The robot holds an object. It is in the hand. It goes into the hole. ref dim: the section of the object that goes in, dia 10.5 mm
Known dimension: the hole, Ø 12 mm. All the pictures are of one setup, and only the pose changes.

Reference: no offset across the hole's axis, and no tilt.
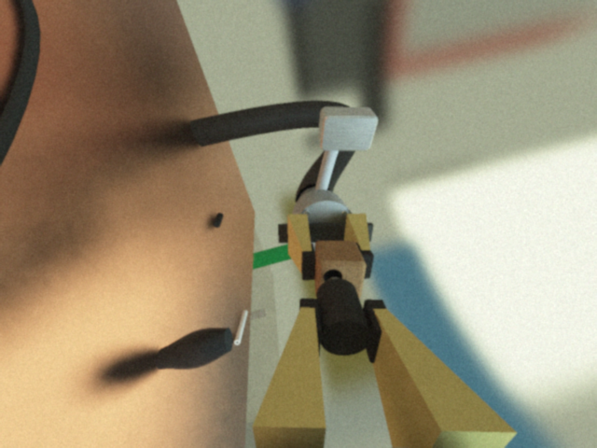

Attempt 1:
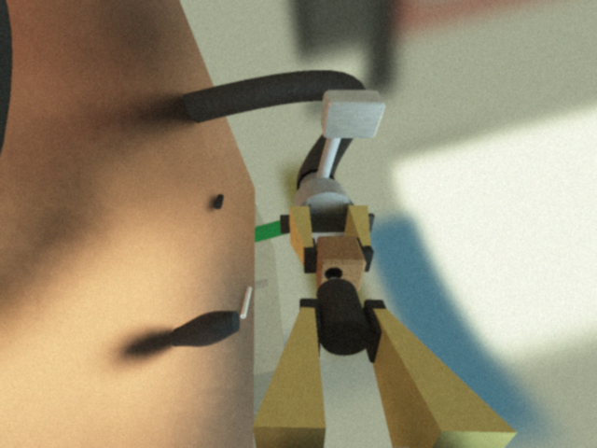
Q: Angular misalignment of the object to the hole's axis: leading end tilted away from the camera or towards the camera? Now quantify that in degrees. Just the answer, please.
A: 8° away

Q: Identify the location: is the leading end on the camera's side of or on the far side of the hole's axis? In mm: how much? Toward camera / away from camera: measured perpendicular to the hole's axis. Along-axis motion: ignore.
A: 3.8 mm to the camera's side
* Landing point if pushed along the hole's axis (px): (331, 269)

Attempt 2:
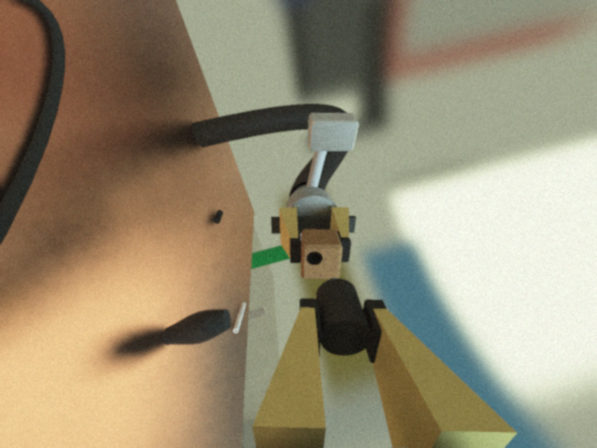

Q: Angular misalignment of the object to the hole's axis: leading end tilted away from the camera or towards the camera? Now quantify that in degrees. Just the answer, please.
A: 0°

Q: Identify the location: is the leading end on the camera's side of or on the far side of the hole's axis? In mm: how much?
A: 0.6 mm to the camera's side
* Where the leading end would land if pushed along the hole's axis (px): (328, 255)

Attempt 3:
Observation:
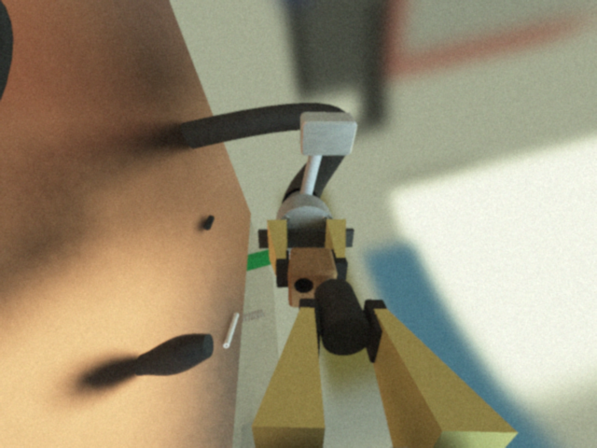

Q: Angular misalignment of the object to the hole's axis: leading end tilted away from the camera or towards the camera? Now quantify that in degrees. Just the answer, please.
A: 2° away

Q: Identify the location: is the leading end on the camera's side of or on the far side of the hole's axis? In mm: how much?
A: 1.8 mm to the camera's side
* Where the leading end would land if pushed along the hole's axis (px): (329, 281)

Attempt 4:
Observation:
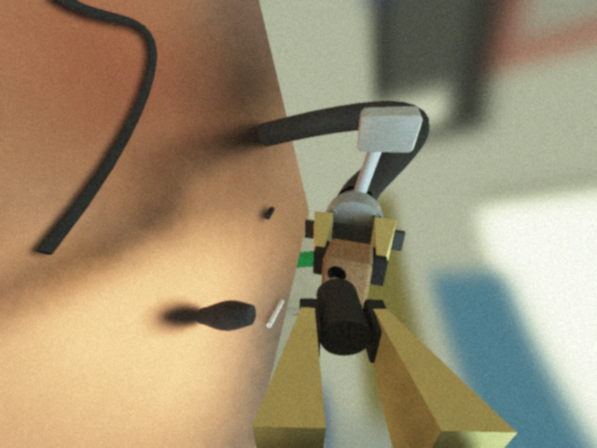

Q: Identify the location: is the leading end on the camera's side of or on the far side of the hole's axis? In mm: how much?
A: 0.4 mm to the far side
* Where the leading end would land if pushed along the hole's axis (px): (336, 274)

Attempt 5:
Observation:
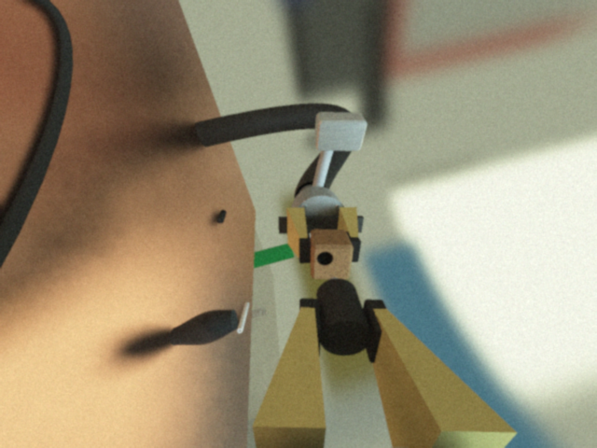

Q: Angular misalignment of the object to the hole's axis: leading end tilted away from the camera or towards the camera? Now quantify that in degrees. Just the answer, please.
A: 0°

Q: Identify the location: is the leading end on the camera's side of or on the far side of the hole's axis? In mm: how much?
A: 1.6 mm to the camera's side
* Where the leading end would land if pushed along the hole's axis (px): (328, 256)

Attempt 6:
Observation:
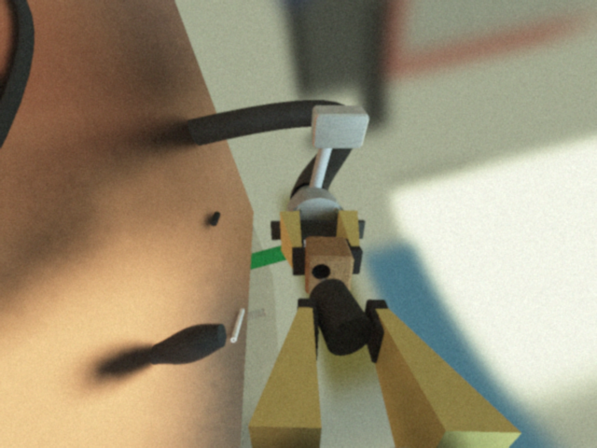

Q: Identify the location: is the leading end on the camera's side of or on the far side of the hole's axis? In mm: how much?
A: 2.0 mm to the far side
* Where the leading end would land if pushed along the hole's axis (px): (321, 274)

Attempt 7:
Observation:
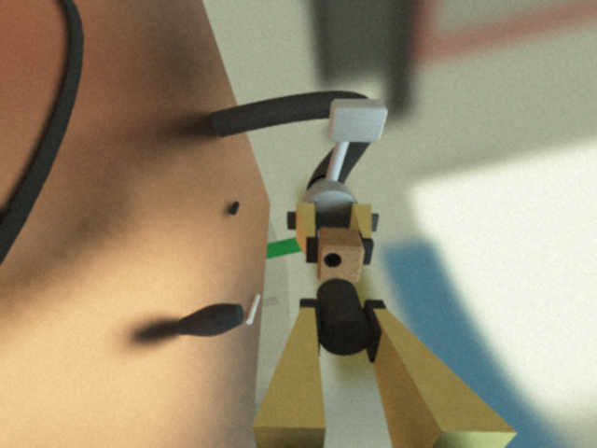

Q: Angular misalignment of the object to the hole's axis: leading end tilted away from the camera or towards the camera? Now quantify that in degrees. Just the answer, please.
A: 2° away

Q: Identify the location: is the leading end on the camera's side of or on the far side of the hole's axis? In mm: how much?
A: 2.6 mm to the far side
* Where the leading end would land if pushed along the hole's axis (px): (332, 263)
